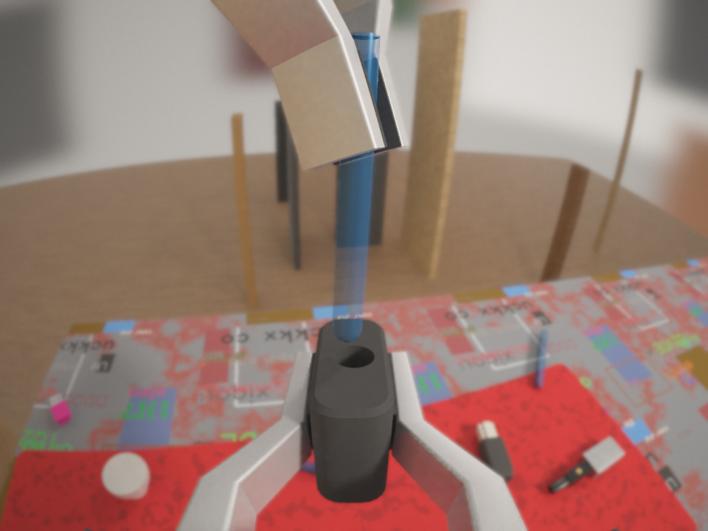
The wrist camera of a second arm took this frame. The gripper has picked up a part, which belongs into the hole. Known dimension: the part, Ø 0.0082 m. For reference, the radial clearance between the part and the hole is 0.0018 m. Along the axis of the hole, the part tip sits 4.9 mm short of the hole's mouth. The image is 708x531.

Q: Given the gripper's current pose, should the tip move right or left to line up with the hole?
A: Right
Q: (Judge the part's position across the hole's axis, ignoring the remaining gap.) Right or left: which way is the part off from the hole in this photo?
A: It's off to the left.
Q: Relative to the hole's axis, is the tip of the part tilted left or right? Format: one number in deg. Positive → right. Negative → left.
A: -3
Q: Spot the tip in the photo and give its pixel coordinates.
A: (346, 339)
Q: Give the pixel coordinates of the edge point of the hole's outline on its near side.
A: (354, 368)
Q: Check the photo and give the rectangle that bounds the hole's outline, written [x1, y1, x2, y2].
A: [333, 345, 374, 367]
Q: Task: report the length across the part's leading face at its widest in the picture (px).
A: 13 px
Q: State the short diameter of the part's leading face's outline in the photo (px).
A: 7 px
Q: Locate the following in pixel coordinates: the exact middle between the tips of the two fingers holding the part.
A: (358, 157)
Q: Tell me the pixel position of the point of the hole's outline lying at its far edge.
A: (353, 345)
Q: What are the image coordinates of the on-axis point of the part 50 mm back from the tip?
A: (356, 160)
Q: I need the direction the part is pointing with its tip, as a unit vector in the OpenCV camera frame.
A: [-0.05, 0.94, 0.33]
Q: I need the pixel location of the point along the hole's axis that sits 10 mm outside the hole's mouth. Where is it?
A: (354, 326)
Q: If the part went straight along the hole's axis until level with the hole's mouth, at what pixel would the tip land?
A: (346, 354)
